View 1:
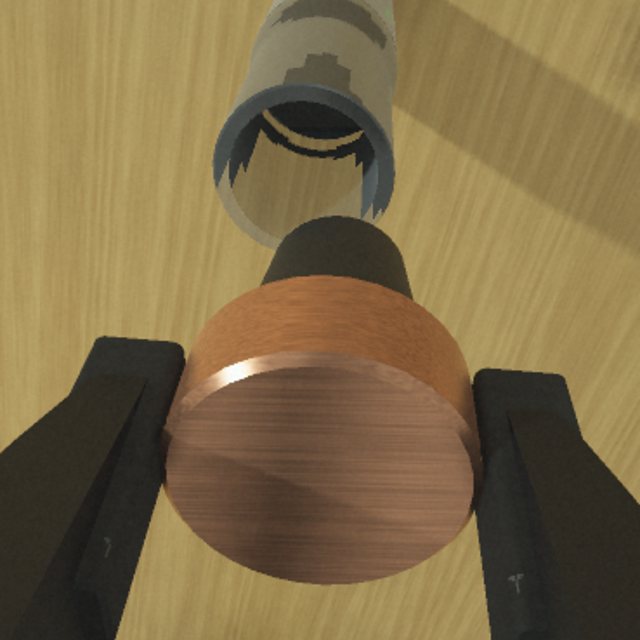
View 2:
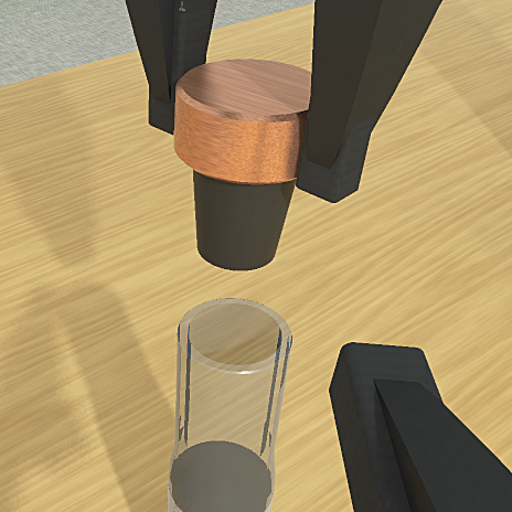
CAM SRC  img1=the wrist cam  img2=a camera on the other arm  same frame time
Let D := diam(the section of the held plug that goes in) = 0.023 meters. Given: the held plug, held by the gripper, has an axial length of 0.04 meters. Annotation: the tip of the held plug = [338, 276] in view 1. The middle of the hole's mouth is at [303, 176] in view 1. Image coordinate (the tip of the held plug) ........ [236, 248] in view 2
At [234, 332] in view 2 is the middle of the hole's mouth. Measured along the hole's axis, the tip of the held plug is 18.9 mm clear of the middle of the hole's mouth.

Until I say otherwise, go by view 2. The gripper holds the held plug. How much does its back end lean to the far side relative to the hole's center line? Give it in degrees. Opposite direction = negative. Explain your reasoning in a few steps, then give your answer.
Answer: Tip at [236, 248]
30 mm back along its center line: [249, 131]
If it were straight, that would be at [246, 131]
The difference has a component of 0.9 px to the far side
At about 2.05 px/mm, that's 0.9 / 2.05 = 0.4 mm
Its back end leans asin(0.4 / 30) = 1° that way, so its tip points to the near side
=> 1
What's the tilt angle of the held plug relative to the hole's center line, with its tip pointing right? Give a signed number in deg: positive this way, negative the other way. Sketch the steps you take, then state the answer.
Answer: Tip at [236, 248]
30 mm back along its center line: [249, 131]
If it were straight, that would be at [246, 131]
The difference has a component of 2.9 px right
At about 4.71 px/mm, that's 2.9 / 4.71 = 0.6 mm
Its back end leans asin(0.6 / 30) = 1° that way, so its tip points left
=> -1
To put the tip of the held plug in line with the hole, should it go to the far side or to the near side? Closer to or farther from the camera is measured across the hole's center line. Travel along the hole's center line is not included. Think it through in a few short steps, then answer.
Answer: View 2: tip at [236, 248], hole at [234, 332]
View 1: tip at [338, 276], hole at [303, 176]
Let g be the gap along the axis, d the offset away from view 2's camera, and s the offset to the right in view 2
s ≈ -1.4 mm
In view 2 it looks 20.3 mm out along the axis: 0.76 g + 0.66 d = 20.3
In view 1 it looks 7.5 mm across the axis (right is positive): 0.7 d - 0.71 s = 7.5
Solving: g = 18.6 mm, d = 9.3 mm
=> Near side
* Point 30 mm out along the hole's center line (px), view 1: [284, 271]
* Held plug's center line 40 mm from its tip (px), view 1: [318, 487]
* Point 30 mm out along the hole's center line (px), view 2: [244, 230]
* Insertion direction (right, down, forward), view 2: [0.01, 0.77, 0.64]
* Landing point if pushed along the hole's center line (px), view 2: [231, 308]
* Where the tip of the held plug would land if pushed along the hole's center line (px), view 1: [342, 218]
